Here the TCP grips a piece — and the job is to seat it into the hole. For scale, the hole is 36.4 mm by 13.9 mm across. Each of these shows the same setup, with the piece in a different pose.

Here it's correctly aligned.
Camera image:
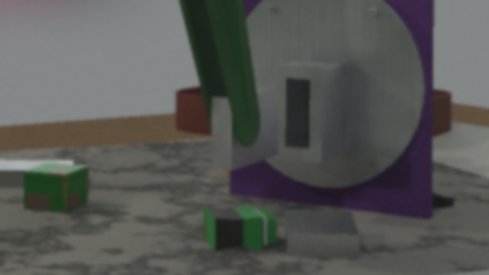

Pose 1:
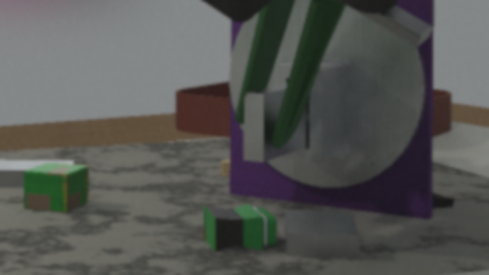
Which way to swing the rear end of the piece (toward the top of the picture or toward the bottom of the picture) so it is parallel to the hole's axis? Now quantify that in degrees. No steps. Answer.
0°
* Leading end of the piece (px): (296, 115)
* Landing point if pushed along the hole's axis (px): (297, 115)

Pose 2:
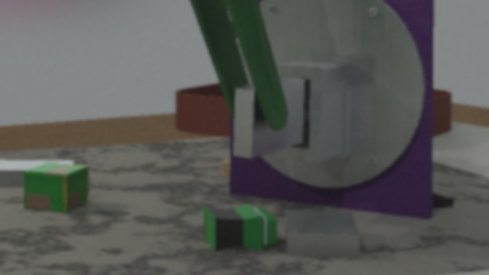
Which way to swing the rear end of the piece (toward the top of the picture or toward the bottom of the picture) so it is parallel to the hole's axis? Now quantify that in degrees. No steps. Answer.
0°
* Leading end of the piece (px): (294, 109)
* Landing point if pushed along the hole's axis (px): (297, 108)

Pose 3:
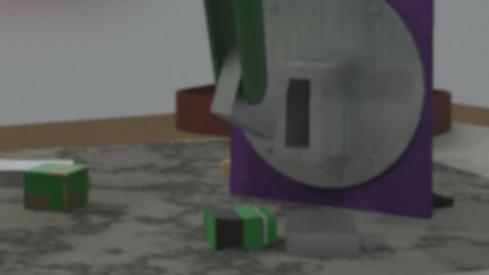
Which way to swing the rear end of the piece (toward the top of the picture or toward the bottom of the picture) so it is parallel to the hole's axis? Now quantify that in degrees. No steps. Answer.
20° down
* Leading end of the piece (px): (272, 106)
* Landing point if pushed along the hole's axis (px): (297, 100)

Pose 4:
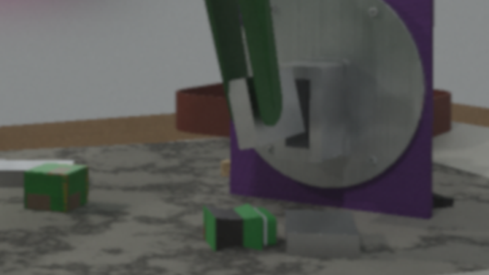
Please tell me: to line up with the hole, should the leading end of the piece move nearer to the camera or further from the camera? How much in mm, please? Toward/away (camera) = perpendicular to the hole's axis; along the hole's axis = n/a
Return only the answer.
3.0 mm further
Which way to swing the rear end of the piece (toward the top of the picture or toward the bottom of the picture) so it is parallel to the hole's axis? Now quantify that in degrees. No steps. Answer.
1° up
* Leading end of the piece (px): (289, 100)
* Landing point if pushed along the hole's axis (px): (299, 98)

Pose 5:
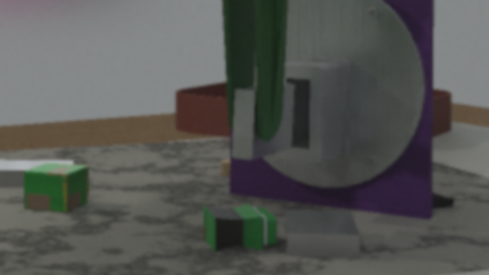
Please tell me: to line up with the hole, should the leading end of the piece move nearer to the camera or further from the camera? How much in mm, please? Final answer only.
2.3 mm nearer
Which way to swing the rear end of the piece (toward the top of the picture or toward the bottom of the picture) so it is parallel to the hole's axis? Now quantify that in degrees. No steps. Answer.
1° down
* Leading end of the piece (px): (283, 115)
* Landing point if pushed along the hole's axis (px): (293, 112)

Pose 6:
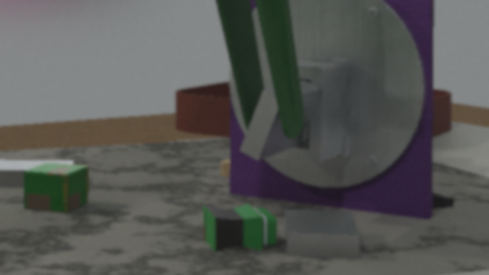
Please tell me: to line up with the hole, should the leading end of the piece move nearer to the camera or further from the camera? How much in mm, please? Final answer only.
2.7 mm further
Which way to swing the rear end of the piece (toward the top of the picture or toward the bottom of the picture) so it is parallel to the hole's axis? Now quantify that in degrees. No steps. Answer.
1° up
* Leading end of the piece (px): (301, 113)
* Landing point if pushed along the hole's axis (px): (302, 112)
